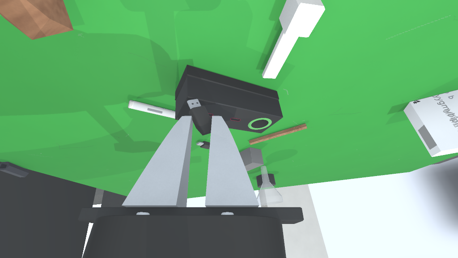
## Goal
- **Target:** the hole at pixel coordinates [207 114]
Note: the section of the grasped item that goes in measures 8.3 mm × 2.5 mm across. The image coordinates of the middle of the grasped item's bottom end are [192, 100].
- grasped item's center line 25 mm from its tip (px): [208, 132]
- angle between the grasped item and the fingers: 31.5°
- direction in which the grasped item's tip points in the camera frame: [-0.45, -0.87, 0.21]
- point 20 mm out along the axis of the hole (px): [208, 137]
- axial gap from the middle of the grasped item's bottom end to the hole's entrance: 2 mm
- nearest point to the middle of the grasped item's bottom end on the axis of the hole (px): [207, 116]
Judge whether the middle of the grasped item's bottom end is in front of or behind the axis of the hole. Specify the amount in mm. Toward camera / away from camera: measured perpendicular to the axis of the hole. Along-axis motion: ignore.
in front, 21 mm
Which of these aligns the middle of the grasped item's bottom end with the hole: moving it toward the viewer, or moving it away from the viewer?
away
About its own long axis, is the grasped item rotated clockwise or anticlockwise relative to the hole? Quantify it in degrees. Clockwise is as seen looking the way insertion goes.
Unclear from this view: probably between 16.0° clockwise and 22.0° anticlockwise. I'd look again from closer, or from another side.
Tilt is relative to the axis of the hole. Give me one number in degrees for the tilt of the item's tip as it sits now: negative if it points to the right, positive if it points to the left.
+22.3°
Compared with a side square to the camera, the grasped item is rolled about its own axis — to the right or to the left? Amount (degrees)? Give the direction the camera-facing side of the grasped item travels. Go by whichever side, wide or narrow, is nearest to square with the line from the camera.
Hard to tell from this view: somewhere between 22.0° right and 60.0° right. I'd look again from closer, or from another side.
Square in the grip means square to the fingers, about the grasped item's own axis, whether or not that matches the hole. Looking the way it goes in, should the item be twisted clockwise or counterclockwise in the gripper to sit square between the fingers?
It should be twisted counterclockwise in the gripper.
